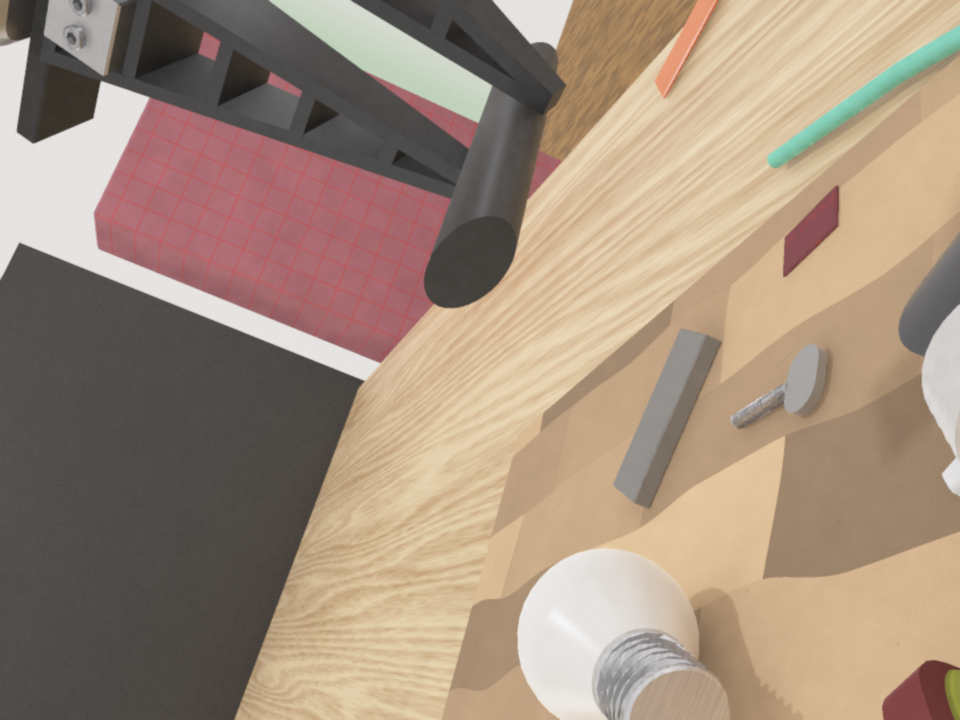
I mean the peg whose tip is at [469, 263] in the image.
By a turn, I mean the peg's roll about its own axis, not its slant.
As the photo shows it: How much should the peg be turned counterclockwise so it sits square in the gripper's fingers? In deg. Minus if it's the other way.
13
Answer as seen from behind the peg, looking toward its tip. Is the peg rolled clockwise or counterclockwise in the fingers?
Counterclockwise
